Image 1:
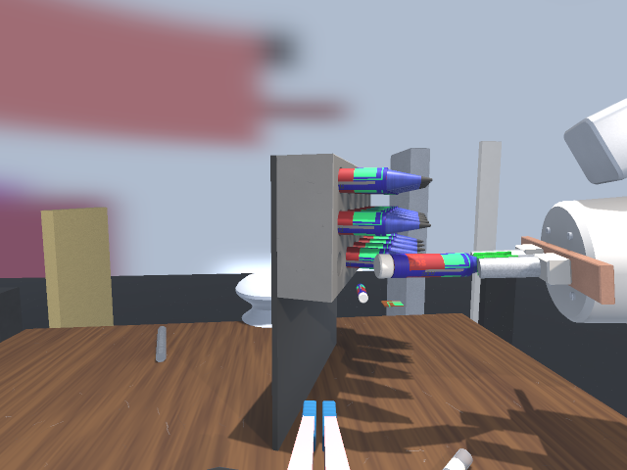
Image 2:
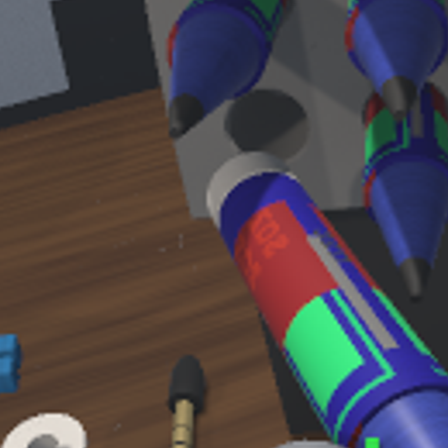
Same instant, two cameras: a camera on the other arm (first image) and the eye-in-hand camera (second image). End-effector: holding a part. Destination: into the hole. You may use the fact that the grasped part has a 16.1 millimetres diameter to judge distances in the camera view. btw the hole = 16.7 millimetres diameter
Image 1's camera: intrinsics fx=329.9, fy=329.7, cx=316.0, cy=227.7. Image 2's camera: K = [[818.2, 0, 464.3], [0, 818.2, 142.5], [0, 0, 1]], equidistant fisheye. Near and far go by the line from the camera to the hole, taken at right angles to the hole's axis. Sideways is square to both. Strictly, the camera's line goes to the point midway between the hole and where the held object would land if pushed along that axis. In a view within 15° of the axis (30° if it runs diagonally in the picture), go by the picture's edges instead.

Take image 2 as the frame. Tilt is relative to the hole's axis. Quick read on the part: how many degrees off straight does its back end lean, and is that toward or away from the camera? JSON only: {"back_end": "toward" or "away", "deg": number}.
{"back_end": "toward", "deg": 10}

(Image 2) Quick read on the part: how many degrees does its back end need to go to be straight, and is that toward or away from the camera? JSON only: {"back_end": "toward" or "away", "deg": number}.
{"back_end": "away", "deg": 10}

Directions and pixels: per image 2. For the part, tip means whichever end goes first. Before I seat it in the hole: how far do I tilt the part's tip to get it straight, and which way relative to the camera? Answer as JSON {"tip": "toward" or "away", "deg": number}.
{"tip": "toward", "deg": 10}

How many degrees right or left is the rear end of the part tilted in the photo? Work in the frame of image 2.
23° right.

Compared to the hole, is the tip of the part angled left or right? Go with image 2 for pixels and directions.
Left.

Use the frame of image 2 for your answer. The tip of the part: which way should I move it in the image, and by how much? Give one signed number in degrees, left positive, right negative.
-23°
